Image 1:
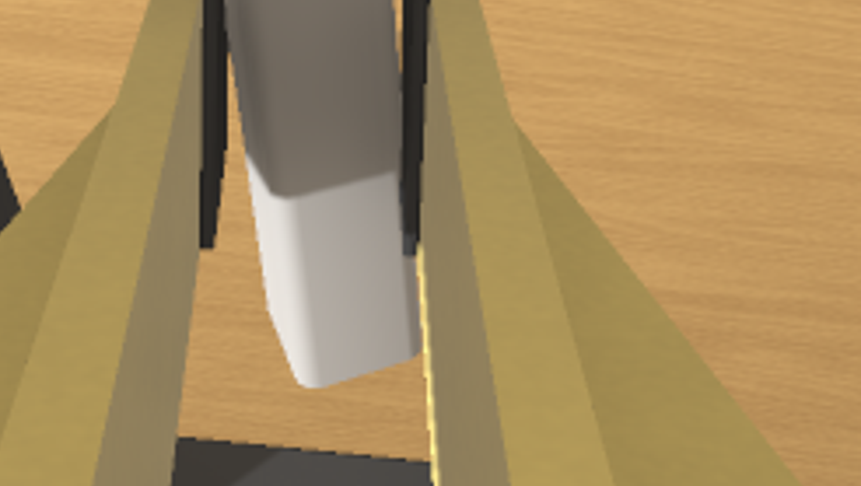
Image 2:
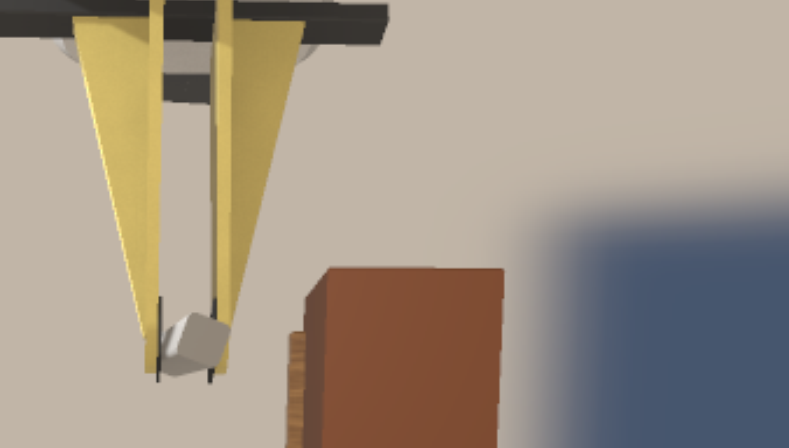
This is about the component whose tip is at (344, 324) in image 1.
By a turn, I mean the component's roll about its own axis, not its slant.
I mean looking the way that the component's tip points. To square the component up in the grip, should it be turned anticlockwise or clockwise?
Clockwise
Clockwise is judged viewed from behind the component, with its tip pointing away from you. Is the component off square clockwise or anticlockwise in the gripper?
Anticlockwise
